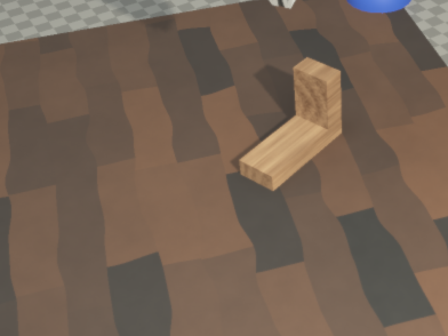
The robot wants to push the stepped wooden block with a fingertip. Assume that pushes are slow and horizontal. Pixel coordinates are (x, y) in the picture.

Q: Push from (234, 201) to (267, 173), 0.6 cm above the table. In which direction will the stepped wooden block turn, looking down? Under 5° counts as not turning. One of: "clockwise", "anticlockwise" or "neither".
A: neither
